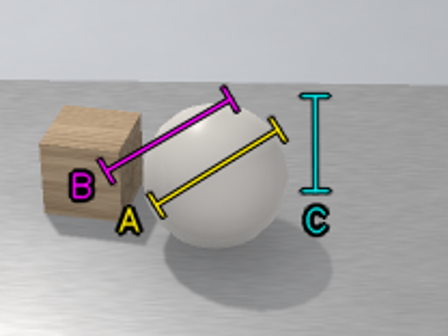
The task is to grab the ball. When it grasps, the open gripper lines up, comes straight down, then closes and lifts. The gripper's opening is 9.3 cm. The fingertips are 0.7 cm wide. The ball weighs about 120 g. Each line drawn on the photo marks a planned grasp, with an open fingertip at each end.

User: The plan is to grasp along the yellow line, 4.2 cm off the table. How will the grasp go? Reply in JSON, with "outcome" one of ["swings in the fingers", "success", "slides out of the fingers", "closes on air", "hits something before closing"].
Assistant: {"outcome": "success"}
